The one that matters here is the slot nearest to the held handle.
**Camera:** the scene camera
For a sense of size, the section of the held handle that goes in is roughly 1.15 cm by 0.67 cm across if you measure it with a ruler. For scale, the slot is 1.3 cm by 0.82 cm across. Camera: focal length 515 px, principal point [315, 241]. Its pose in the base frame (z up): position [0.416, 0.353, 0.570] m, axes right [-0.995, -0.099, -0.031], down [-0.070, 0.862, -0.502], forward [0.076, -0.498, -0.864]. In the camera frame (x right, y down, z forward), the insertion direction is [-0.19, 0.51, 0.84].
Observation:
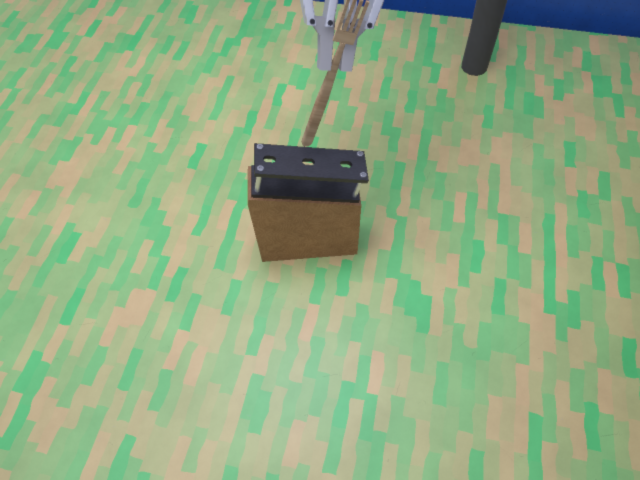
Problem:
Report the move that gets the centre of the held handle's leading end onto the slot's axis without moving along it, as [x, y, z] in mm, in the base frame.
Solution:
[-5.9, 11.9, -0.9]
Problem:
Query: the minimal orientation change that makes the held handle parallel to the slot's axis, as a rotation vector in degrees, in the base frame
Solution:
[-10, 5, -2]
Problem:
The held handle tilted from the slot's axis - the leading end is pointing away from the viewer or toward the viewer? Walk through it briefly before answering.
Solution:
If it were straight, the held handle would be seen about 43° from end-on
It's seen about 54° from end-on
Its back end leans 54 - 43 = 11° away from the viewer, so its leading end points toward the viewer
Final answer: Toward
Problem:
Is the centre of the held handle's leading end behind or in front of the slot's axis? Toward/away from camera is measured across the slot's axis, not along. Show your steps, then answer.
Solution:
Leading end at [305, 145], slot at [308, 161]
Gap along the axis ≈ 9.5 mm
Pushed straight in, it lands at [303, 151]
Its miss has a component of 8.5 px away from the viewer
Scale that way ≈ 0.75 px/mm
Offset = 8.5 / 0.75 = 11.3 mm
Final answer: Behind
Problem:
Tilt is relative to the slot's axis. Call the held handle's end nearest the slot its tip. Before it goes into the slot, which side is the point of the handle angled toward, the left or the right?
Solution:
It's angled toward the left.
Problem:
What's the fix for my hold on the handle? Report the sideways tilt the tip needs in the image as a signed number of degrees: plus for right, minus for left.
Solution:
4°
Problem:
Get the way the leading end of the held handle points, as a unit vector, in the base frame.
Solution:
[0.30, 0.22, -0.93]
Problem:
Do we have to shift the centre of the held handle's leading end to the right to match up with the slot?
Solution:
Yes
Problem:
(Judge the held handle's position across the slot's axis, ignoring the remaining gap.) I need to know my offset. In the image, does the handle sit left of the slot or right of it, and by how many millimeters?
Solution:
Left of it, 7.1 mm
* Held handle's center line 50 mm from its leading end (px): [320, 103]
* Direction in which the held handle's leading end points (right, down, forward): [-0.29, 0.64, 0.71]
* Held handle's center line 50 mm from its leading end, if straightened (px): [315, 109]
